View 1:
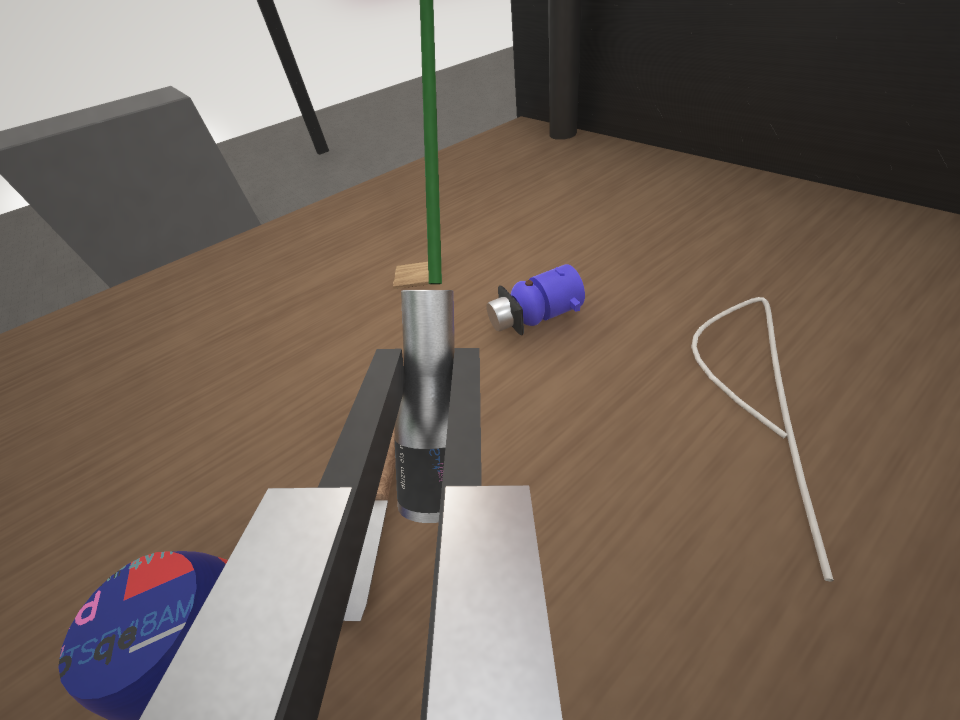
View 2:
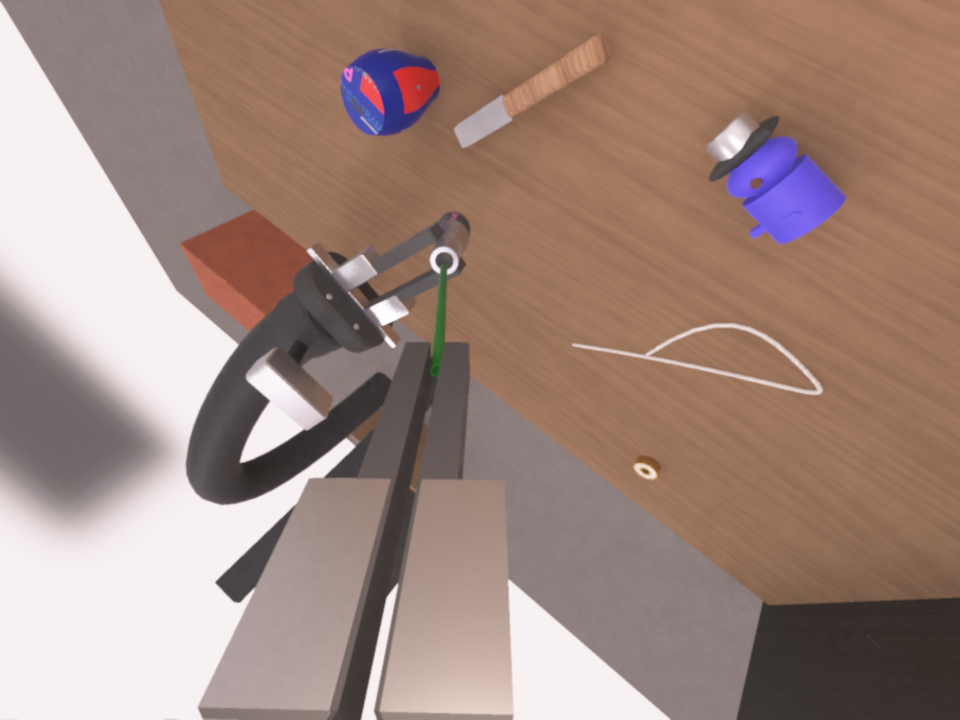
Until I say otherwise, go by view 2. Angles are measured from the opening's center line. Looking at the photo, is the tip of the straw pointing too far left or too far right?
It's pointing too far left.

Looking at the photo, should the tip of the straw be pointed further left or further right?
It should be pointed further right.

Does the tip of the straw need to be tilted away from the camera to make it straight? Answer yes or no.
no

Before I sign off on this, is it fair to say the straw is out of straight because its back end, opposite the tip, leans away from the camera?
No

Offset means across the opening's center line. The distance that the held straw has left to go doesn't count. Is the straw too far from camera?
Yes
